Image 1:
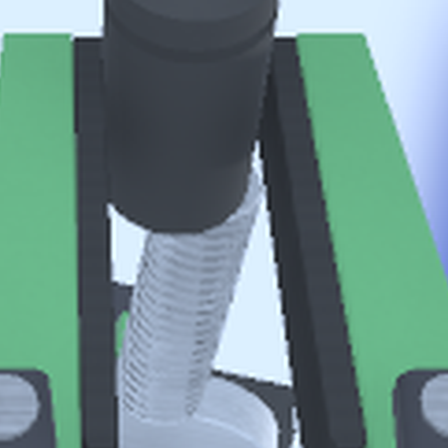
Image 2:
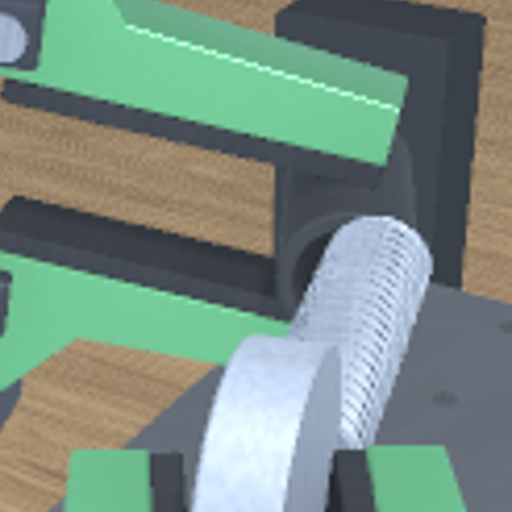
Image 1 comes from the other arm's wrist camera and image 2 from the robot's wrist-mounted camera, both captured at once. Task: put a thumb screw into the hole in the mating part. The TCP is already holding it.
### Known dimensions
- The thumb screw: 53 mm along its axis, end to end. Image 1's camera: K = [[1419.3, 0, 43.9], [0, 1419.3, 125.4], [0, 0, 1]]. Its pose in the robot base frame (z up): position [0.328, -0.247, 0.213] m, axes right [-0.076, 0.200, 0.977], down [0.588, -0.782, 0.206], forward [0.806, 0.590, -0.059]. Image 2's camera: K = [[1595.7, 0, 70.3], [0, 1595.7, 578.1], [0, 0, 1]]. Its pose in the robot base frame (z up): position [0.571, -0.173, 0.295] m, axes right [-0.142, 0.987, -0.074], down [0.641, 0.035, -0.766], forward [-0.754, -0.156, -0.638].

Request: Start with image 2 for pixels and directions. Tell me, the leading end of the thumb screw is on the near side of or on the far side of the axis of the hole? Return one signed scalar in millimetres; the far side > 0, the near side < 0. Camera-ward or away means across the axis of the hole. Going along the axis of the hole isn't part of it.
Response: -3.2
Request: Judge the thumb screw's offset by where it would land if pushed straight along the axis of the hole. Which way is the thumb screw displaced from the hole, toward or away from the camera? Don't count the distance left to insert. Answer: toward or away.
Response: toward
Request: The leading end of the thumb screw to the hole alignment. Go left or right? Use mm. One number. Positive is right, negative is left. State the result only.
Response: -2.9
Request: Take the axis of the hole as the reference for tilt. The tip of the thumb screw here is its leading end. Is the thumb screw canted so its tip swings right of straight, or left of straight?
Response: Right
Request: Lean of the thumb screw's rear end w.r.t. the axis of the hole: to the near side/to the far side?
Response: far side
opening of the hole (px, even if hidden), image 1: (174, 175)
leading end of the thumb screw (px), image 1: (212, 179)
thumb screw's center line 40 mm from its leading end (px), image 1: (148, 428)
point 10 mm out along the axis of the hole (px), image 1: (168, 235)
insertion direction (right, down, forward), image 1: [-0.02, -0.60, -0.80]
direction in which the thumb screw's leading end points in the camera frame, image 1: [0.10, -0.73, -0.68]
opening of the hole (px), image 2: (346, 280)
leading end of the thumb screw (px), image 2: (378, 262)
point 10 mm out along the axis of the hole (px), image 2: (346, 326)
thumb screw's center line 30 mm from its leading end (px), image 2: (305, 441)
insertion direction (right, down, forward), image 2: [0.15, -0.56, 0.81]
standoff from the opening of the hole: 3.5 mm
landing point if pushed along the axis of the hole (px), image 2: (378, 247)
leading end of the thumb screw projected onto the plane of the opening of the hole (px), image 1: (215, 157)
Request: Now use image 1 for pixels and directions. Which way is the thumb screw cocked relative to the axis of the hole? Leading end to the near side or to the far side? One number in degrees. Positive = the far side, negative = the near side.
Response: 11
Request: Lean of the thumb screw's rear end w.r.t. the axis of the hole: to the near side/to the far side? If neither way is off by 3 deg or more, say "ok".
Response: near side
